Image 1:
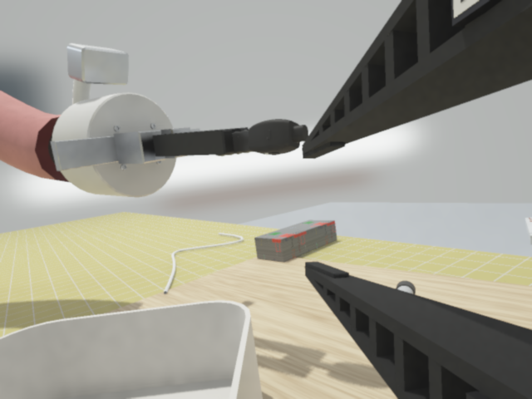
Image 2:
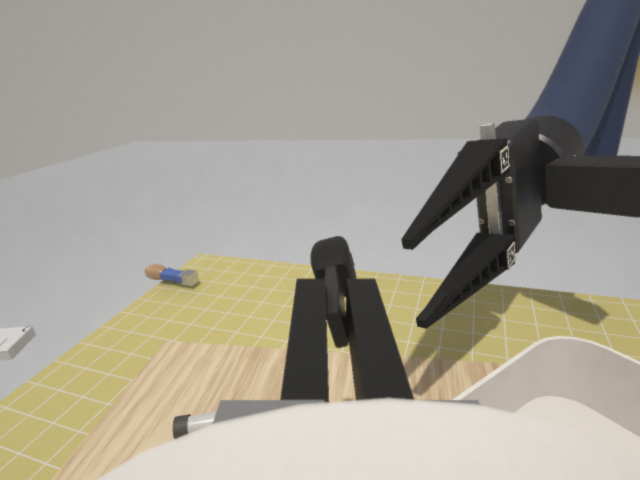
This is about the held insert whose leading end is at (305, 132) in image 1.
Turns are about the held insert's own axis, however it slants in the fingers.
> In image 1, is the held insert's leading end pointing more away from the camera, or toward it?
Toward

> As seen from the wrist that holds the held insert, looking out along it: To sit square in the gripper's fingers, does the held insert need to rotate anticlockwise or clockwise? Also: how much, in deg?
Clockwise, 16°

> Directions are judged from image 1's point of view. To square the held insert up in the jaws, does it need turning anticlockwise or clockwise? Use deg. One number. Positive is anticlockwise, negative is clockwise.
16

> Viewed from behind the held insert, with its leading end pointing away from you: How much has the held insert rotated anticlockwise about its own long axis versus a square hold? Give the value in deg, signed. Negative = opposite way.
16
